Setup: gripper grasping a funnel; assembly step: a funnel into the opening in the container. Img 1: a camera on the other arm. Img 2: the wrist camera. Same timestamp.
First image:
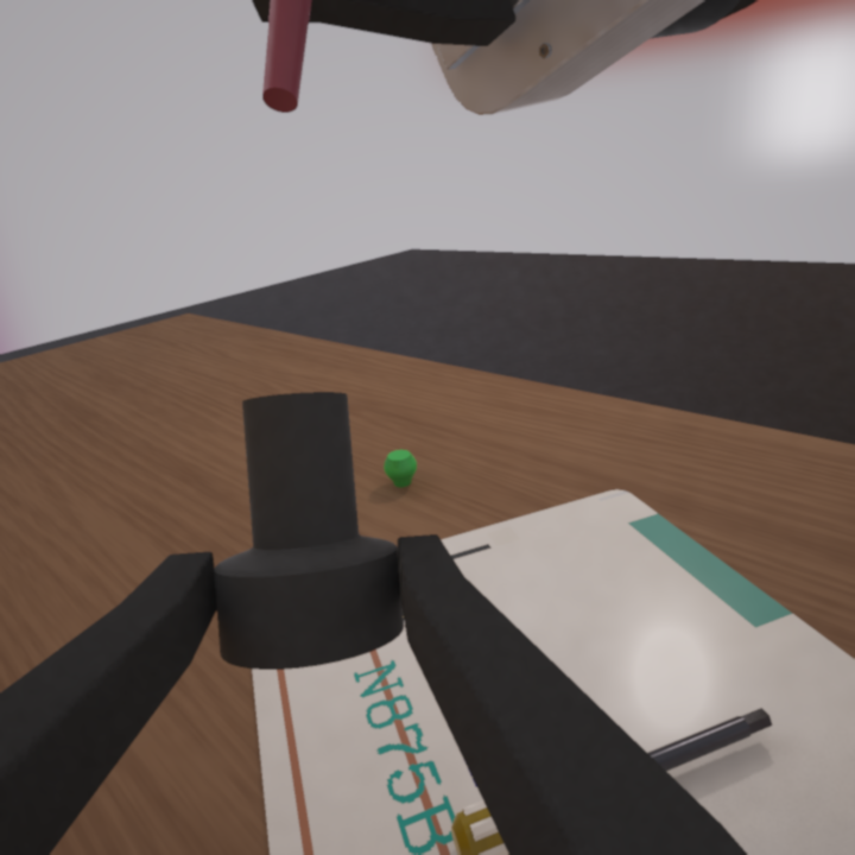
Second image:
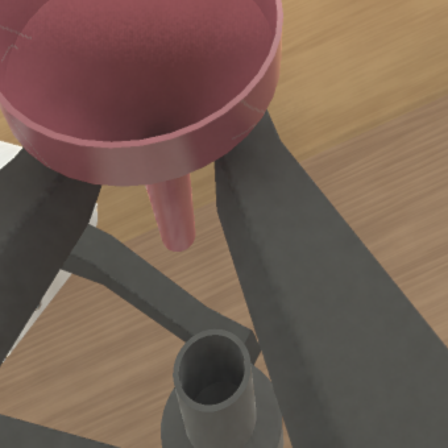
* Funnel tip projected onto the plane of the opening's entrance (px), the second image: (205, 373)
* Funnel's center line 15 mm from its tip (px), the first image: (286, 40)
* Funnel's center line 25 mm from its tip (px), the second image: (168, 182)
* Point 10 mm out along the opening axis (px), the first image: (291, 351)
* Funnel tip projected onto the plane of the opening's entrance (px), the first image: (304, 397)
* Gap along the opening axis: 64.1 mm
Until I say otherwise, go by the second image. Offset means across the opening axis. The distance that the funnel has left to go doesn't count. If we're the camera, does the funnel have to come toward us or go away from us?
away from us
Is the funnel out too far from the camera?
No
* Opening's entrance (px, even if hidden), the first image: (295, 398)
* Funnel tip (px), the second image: (178, 234)
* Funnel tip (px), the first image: (280, 100)
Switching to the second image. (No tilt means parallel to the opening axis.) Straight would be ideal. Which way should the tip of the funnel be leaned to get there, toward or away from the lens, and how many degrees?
Toward the lens, 12°
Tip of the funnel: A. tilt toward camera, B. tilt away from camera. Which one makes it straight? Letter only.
A
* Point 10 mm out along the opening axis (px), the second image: (208, 350)
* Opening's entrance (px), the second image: (212, 368)
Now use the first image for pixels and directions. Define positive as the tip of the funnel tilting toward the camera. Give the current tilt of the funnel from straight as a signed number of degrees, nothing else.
7
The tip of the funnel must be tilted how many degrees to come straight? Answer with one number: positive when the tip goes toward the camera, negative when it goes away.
-7°
